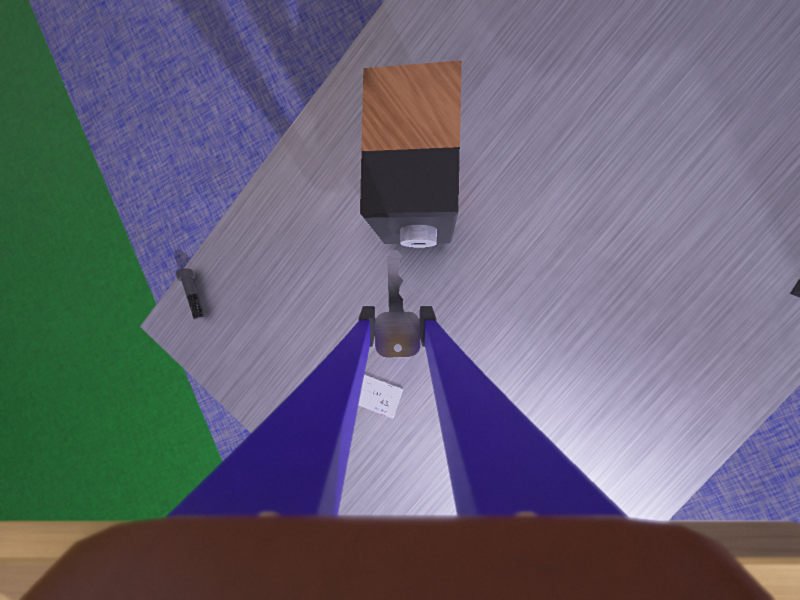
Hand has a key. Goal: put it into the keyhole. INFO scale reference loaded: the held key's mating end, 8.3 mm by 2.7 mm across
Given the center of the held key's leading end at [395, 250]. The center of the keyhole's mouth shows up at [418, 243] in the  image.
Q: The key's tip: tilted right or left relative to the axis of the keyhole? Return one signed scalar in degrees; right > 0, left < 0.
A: -3.0
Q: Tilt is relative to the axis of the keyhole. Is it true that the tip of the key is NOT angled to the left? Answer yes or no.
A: no
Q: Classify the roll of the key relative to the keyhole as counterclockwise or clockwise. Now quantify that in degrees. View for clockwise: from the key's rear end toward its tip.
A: Hard to tell from this view: probably between 16.0° clockwise and 14.0° counterclockwise. A closer look or another angle would help.
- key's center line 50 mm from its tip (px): [397, 346]
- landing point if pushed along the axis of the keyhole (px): [395, 233]
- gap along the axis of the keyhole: 8.9 mm
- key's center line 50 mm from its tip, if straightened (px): [392, 346]
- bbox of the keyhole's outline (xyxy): [410, 243, 425, 244]
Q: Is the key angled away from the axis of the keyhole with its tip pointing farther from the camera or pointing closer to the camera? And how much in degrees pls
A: closer, 2.0°
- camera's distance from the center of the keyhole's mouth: 18.4 cm
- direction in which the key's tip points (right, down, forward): [-0.03, -1.00, -0.02]
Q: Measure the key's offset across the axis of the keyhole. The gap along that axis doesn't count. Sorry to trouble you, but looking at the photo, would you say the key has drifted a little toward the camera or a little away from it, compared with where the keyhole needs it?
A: toward
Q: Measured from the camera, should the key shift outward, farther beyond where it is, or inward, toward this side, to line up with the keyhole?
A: Outward
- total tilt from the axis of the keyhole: 3.6°
